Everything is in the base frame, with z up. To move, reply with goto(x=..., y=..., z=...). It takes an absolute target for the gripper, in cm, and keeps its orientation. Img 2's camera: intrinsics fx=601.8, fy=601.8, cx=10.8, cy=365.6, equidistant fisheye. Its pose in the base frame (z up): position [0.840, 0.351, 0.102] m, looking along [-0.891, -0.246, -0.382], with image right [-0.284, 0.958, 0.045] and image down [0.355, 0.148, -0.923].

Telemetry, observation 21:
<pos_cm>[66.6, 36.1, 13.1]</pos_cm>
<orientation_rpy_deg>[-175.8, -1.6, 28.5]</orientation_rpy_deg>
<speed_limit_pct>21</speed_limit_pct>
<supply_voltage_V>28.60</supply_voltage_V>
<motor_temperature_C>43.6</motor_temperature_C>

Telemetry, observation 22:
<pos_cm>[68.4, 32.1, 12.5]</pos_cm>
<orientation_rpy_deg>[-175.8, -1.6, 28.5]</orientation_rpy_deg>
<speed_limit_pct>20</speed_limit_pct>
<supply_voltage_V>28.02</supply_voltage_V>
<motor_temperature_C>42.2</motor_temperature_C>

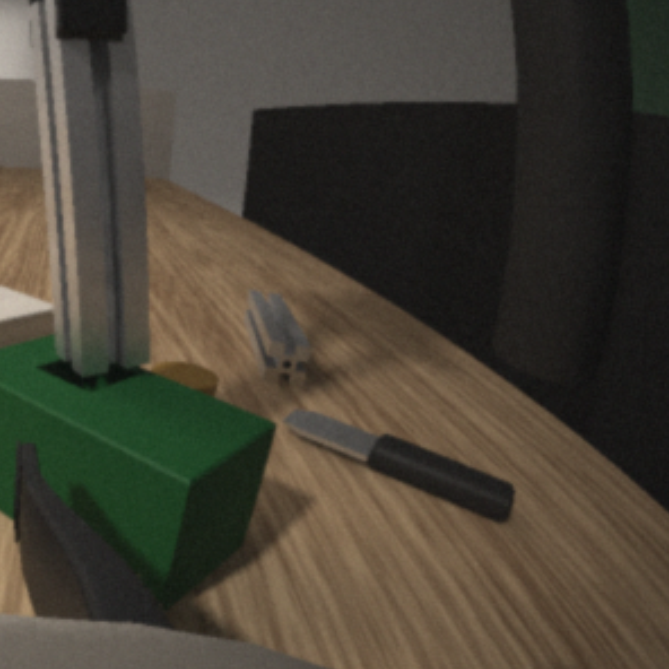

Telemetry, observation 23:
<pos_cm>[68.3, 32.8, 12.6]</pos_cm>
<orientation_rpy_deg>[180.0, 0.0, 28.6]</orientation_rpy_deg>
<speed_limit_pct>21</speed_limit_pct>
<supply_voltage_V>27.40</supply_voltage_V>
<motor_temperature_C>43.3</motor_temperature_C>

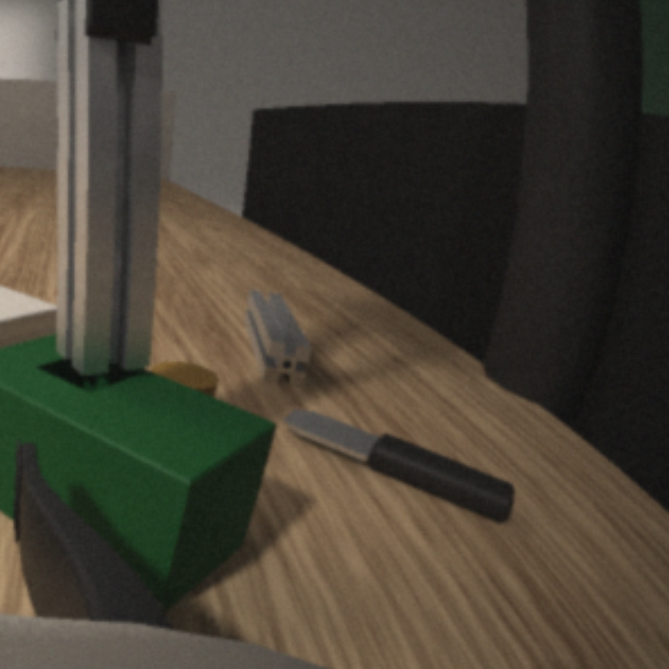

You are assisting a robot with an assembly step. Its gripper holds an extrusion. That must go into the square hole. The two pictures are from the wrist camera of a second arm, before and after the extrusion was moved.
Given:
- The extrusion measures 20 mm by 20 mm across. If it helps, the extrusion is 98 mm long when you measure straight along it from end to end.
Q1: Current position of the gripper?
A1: [68.3, 32.8, 12.6]

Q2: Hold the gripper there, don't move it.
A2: goto(x=68.3, y=32.8, z=12.6)

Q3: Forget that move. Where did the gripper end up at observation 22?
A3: [68.4, 32.1, 12.5]
